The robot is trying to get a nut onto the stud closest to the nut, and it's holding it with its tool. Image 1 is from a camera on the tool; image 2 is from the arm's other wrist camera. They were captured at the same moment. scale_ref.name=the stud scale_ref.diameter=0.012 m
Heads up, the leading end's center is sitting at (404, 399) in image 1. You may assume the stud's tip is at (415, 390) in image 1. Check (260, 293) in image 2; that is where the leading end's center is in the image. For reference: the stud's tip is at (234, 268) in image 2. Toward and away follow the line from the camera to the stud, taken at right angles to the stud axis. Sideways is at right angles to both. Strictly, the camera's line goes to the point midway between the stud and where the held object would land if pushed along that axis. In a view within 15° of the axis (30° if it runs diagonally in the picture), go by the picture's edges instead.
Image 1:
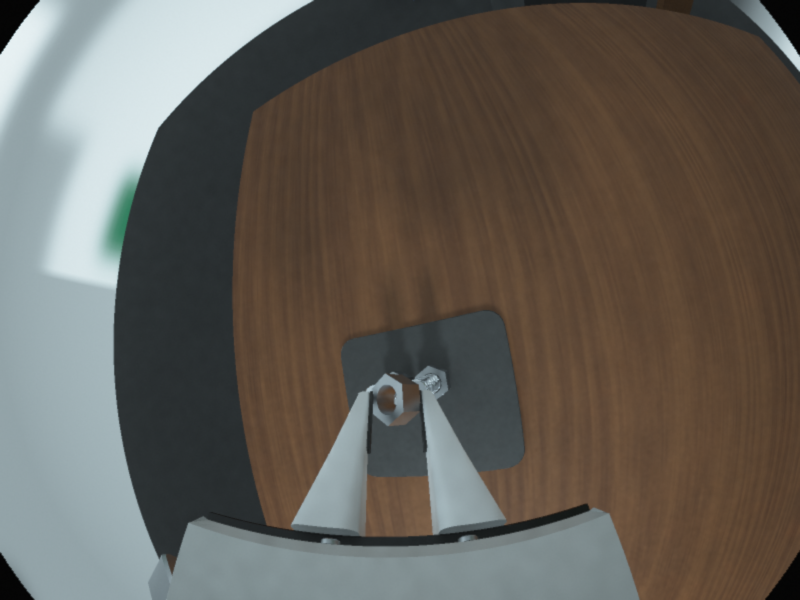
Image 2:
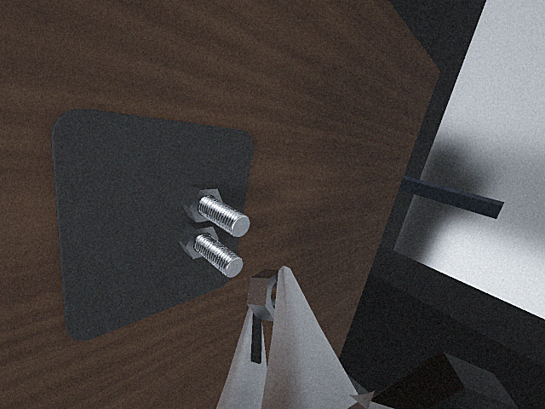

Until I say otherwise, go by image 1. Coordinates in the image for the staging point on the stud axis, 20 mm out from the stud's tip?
(402, 397)

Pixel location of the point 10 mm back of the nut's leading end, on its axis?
(386, 399)

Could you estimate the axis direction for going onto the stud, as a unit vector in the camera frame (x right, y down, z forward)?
[0.35, 0.14, 0.93]

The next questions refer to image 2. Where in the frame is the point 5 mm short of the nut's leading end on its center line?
(269, 294)

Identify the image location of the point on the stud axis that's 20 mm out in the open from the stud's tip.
(260, 288)

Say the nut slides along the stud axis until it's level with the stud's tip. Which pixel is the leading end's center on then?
(232, 270)

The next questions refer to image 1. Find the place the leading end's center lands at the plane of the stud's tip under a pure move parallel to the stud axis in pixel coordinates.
(418, 392)

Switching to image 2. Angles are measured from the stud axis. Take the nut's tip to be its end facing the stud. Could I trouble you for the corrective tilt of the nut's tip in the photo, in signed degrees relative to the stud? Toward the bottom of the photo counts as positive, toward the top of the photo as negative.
-26°

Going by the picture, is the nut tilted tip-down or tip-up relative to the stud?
tip-down

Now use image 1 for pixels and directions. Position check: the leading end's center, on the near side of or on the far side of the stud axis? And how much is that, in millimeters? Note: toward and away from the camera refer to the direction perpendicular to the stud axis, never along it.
0.8 mm to the near side

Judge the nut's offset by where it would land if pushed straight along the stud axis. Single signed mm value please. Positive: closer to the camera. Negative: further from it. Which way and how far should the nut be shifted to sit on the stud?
-0.8

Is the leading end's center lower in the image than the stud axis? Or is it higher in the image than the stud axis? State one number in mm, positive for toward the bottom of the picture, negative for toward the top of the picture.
1.4

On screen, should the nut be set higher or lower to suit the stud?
higher
